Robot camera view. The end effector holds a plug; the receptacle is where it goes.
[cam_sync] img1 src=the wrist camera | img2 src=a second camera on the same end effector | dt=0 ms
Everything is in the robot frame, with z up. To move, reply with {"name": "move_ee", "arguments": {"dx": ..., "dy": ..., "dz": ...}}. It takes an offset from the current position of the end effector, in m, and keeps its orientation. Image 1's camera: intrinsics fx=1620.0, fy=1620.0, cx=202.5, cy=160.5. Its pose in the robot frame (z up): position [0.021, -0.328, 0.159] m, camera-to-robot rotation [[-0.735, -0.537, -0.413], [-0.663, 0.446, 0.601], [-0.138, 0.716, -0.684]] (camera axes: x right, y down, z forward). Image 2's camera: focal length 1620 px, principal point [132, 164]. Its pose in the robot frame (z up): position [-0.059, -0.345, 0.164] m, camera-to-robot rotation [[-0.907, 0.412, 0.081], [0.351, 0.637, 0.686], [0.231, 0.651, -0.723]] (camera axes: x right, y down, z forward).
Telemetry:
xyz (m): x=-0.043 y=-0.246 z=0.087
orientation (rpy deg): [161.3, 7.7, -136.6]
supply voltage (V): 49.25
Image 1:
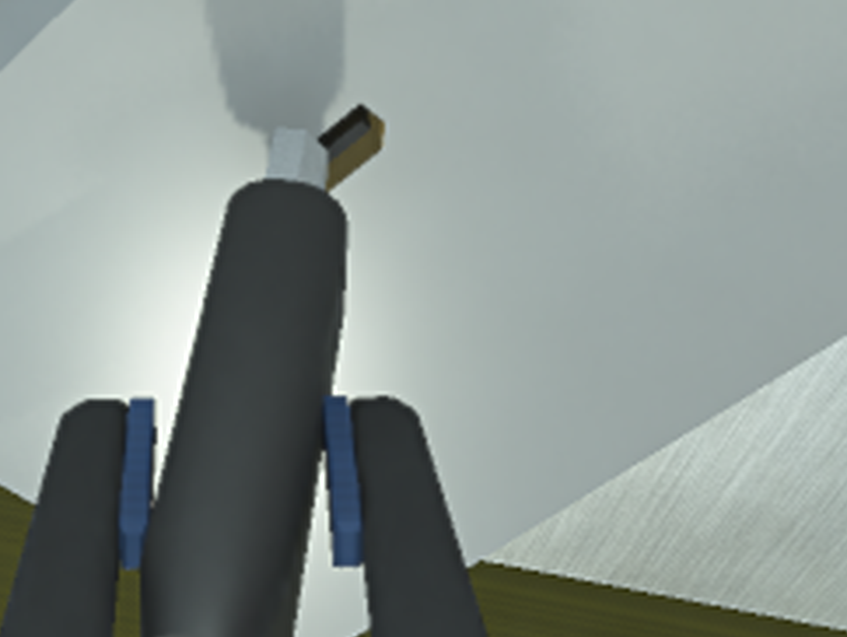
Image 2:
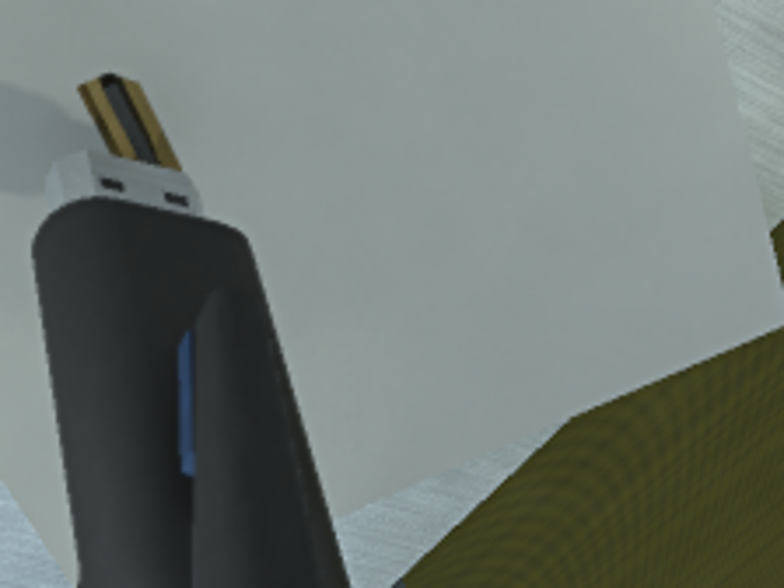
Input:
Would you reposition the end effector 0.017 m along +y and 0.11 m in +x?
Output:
{"name": "move_ee", "arguments": {"dx": 0.110, "dy": 0.017, "dz": 0.000}}
